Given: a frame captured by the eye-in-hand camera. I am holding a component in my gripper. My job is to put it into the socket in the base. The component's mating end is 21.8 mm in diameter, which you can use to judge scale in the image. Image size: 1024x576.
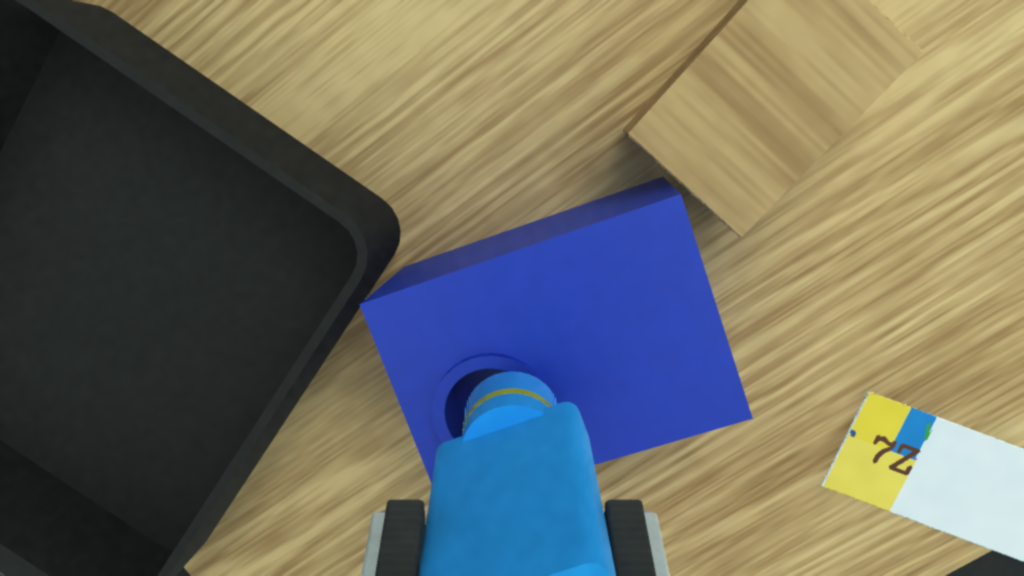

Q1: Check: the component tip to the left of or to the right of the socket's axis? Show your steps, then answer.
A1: Leading end at (512,414), socket at (491,414)
Gap along the axis ≈ 2.6 mm
Pushed straight in, it lands at (513,410)
Its miss has a component of 19.2 px to the right
Scale that way ≈ 4.25 px/mm
Offset = 19.2 / 4.25 = 4.5 mm
=> Right

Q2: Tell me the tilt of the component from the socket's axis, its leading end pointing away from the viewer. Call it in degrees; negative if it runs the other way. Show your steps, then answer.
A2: If it were straight, the component would be seen about 21° from end-on
It's seen about 23° from end-on
Its rear end leans 23 - 21 = 2° away from the viewer, so its leading end points toward the viewer
=> -2

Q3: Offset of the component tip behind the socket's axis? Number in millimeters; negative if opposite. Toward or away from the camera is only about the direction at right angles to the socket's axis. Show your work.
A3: Leading end at (512,414), socket at (491,414)
Gap along the axis ≈ 2.6 mm
Pushed straight in, it lands at (513,410)
Its miss has a component of 10.0 px toward the viewer
Scale that way ≈ 3.99 px/mm
Offset = 10.0 / 3.99 = 2.5 mm
=> -2.5

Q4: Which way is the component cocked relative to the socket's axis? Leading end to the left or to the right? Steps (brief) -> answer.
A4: Leading end at (512,414)
50 mm back along its center line: (514,528)
If it were straight, that would be at (485,516)
The difference has a component of 31.8 px to the right
At about 5.75 px/mm, that's 31.8 / 5.75 = 5.5 mm
Its rear end leans asin(5.5 / 50) = 6° that way, so its leading end points to the left
=> Left
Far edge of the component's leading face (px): (500,453)
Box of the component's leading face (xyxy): [467, 372, 556, 454]
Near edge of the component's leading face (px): (524,373)
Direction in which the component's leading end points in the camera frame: [0.00, -0.27, 0.96]
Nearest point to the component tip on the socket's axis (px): (490,418)
